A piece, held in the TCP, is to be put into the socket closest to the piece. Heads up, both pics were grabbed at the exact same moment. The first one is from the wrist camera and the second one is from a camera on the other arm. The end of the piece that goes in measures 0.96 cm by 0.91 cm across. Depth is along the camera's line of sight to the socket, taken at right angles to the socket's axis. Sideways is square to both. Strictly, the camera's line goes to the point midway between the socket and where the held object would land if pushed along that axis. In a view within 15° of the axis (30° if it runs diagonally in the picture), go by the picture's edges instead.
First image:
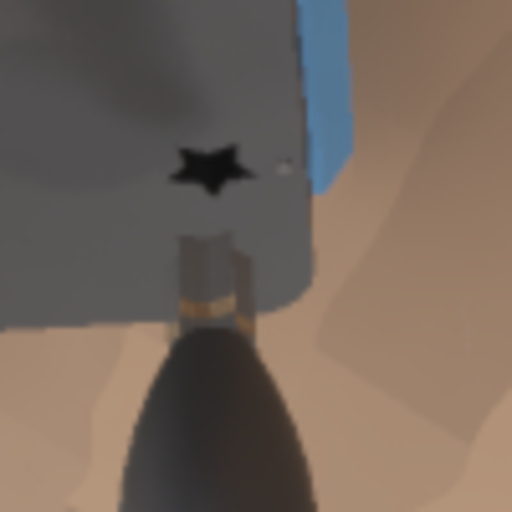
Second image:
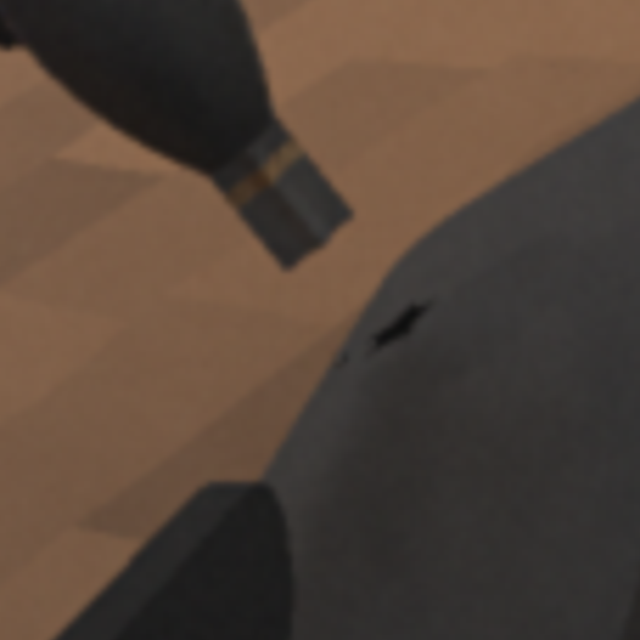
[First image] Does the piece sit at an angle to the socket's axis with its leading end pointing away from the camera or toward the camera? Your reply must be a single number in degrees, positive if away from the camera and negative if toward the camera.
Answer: -1
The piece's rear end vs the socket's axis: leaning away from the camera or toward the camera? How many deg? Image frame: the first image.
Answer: 1° away
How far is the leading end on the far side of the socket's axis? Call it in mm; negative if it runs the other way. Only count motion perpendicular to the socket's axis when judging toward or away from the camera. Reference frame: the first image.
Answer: -2
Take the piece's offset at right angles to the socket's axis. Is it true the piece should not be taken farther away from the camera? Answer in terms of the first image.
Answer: No
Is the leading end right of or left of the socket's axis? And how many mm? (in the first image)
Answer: 0 mm
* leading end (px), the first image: (208, 252)
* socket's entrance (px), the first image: (210, 169)
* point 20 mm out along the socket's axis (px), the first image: (210, 315)
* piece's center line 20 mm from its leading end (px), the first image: (214, 410)
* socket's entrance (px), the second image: (397, 327)
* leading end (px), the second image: (319, 242)
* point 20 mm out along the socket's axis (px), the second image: (284, 183)
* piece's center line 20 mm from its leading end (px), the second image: (200, 95)
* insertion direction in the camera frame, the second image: [0.56, 0.77, 0.31]
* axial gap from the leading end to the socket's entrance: 13 mm
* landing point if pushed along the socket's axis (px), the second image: (393, 336)
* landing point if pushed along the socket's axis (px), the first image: (208, 159)
